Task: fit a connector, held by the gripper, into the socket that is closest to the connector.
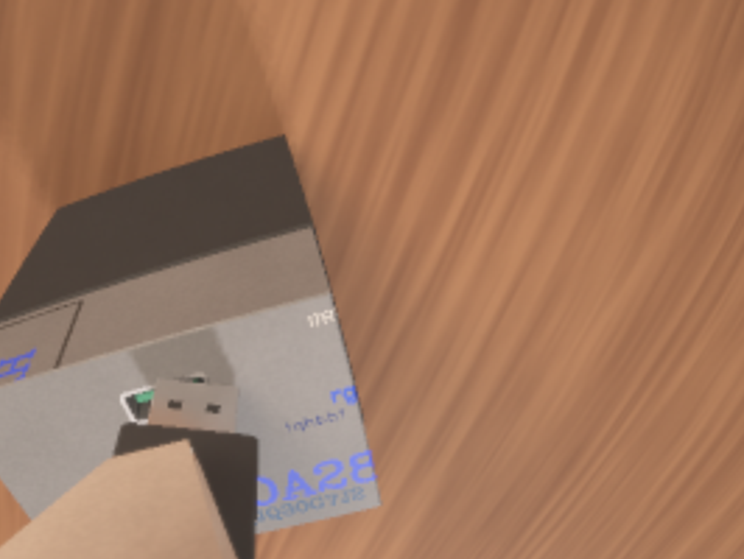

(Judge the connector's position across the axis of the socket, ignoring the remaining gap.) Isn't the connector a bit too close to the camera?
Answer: Yes
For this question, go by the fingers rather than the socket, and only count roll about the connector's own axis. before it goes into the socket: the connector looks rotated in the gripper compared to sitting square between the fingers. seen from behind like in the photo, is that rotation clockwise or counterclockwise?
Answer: clockwise
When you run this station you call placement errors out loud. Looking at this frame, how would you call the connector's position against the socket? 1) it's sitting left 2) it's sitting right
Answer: 2
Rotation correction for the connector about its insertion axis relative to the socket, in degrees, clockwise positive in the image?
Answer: -23.0
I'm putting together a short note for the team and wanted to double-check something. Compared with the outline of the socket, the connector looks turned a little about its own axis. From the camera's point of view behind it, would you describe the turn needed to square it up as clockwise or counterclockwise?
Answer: Counterclockwise
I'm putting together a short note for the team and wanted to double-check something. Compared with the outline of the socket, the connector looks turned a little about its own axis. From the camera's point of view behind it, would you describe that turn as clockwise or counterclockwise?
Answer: Clockwise
